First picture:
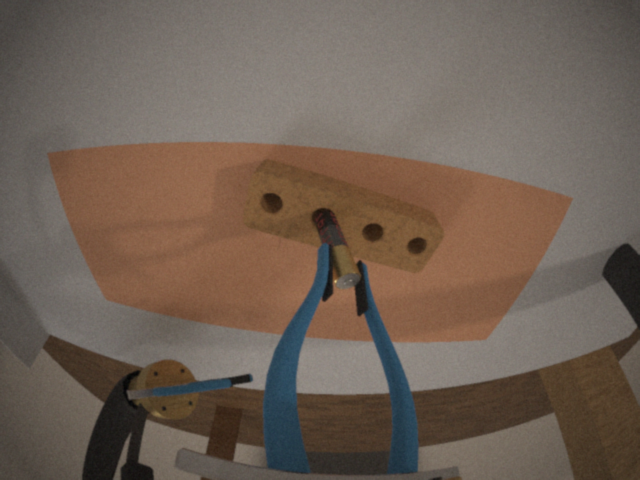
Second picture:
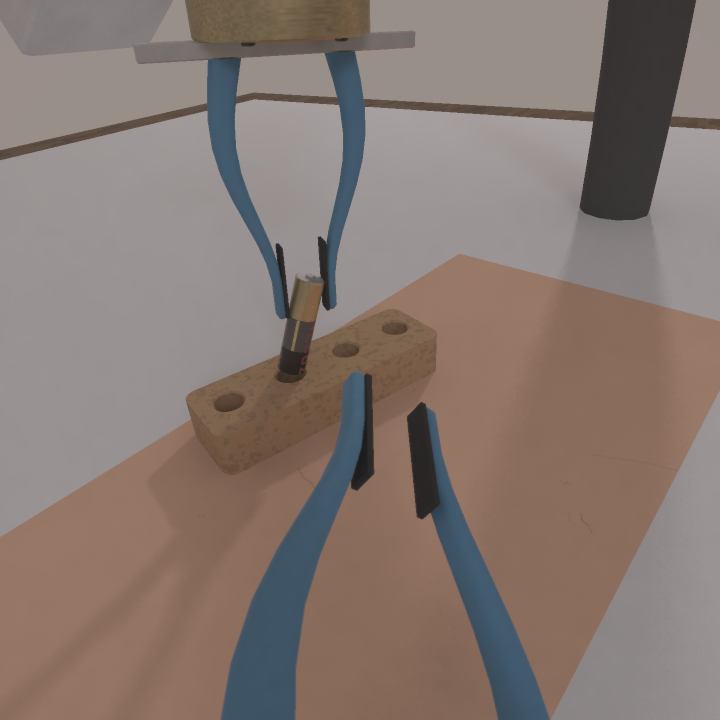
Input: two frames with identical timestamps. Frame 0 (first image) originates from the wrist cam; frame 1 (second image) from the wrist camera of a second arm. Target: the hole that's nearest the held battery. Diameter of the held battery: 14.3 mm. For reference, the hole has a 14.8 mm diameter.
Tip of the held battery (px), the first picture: (325, 220)
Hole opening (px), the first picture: (323, 218)
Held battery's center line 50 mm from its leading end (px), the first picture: (348, 281)
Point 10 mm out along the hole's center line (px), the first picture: (322, 227)
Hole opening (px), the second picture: (290, 373)
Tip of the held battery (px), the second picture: (291, 368)
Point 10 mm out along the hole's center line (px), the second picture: (288, 357)
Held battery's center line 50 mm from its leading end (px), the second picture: (310, 277)
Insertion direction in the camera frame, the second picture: [0.05, 0.83, 0.56]
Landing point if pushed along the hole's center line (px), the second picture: (291, 371)
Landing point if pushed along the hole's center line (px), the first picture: (325, 218)
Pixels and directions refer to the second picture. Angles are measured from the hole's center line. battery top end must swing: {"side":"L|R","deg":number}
{"side":"L","deg":18}
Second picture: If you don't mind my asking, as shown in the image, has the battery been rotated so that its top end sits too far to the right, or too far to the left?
Its top end sits 18° too far to the right.
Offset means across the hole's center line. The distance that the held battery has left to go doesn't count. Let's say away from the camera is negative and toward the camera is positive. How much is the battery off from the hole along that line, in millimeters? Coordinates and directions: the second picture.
-1.3 mm
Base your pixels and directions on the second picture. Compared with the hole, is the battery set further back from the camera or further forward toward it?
Further back
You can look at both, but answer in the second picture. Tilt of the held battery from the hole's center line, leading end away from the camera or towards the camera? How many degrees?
Towards, 4°
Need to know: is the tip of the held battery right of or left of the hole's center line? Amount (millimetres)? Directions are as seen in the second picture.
Right, 0.8 mm
